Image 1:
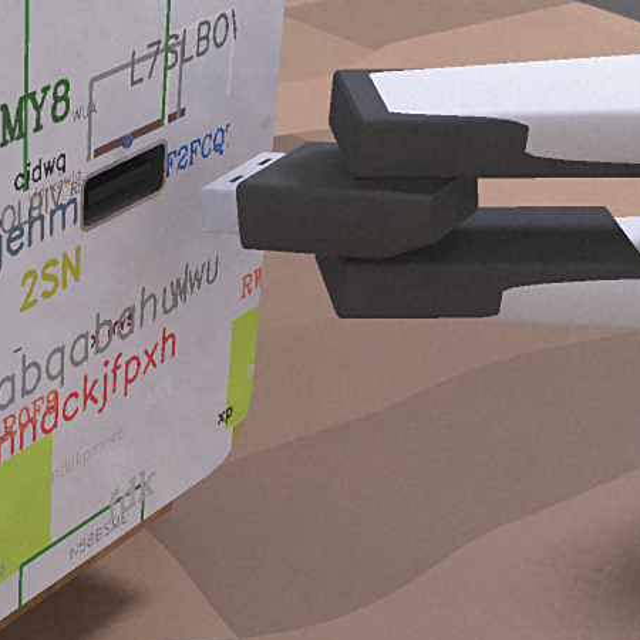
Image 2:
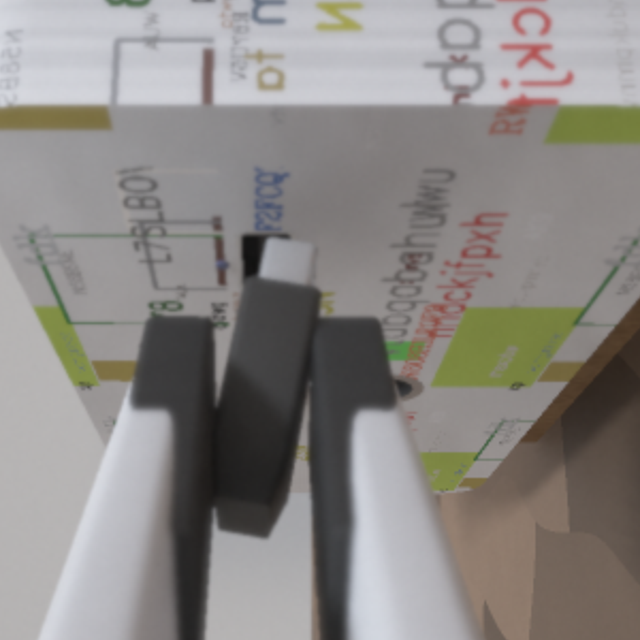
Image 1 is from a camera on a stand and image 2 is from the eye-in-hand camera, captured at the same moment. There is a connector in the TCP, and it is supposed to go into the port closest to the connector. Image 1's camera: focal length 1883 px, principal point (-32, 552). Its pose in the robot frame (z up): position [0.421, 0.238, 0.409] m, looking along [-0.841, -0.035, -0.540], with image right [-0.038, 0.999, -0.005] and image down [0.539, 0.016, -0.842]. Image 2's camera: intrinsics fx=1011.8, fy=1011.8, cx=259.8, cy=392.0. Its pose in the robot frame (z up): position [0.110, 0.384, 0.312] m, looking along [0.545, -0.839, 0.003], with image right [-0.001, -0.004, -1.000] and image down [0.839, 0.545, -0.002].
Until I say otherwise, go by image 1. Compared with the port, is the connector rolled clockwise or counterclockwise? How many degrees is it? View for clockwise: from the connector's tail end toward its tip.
0 degrees

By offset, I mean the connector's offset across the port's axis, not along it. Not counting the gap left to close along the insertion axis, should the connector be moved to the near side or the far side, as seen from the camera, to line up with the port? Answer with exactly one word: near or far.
near

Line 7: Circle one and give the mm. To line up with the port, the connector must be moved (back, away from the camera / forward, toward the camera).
Forward, toward the camera, 14.2 mm

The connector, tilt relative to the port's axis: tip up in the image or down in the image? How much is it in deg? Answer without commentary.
11 degrees down

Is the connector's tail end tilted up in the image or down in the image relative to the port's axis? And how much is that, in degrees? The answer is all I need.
11 degrees up

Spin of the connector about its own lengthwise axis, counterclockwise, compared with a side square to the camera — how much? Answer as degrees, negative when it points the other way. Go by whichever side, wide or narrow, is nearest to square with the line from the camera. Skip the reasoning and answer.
+19
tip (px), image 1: (233, 191)
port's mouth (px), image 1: (124, 184)
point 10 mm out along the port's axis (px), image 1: (184, 202)
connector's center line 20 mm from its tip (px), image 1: (363, 198)
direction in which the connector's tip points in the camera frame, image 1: [-0.79, -0.16, 0.59]
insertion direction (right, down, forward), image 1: [-0.77, -0.34, 0.54]
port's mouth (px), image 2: (265, 264)
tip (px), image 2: (290, 276)
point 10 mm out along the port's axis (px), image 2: (265, 327)
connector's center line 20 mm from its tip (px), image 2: (262, 417)
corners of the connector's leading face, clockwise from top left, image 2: (267, 235), (319, 243), (311, 313), (265, 305)
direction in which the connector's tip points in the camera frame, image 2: [0.18, -0.91, 0.38]
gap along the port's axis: 8.9 mm
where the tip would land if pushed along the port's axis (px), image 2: (290, 216)
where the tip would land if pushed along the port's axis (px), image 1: (181, 177)

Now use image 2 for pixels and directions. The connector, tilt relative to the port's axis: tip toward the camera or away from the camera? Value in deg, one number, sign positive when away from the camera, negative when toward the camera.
+4
